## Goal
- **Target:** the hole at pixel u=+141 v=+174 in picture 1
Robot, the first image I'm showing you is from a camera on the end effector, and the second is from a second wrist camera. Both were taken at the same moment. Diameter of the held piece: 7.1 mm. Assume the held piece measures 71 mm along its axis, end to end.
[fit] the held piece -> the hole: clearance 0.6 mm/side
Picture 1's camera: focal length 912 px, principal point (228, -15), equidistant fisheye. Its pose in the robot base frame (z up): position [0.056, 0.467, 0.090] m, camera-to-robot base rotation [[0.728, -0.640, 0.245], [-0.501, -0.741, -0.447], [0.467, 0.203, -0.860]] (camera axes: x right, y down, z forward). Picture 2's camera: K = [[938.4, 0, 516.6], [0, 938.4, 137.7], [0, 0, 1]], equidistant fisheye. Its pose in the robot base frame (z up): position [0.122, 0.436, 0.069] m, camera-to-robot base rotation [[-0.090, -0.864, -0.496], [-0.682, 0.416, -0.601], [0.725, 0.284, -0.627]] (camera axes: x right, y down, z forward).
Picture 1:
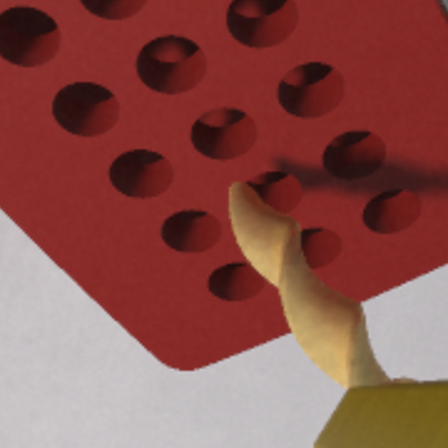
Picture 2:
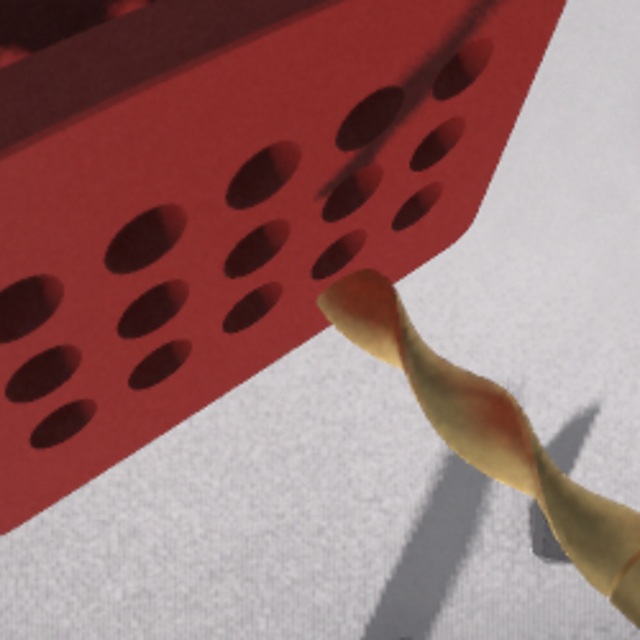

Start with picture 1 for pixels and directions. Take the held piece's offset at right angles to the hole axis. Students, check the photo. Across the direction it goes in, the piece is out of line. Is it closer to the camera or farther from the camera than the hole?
Closer
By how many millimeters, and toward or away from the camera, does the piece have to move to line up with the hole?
2 mm away from the camera.
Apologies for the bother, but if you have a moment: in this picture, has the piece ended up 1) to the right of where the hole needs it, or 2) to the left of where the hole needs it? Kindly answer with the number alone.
1
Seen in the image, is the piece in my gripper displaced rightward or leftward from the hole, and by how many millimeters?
Rightward, 13 mm
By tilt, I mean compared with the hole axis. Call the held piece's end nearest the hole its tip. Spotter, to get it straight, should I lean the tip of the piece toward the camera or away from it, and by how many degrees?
Toward the camera, 14°
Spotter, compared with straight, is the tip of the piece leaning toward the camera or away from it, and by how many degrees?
Away from the camera, 14°
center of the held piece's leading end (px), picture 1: (248, 203)
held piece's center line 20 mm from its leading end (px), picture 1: (307, 291)
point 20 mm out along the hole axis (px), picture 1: (138, 290)
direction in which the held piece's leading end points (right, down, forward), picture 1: [-0.28, -0.24, 0.93]
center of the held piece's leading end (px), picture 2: (346, 287)
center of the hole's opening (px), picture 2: (252, 308)
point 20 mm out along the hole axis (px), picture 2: (369, 447)
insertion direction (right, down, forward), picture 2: [-0.68, -0.66, 0.31]
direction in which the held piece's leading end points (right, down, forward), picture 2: [-0.66, -0.47, 0.58]
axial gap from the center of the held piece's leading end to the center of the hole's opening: 8 mm
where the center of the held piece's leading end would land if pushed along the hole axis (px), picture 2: (295, 227)
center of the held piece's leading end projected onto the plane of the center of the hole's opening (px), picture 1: (242, 158)
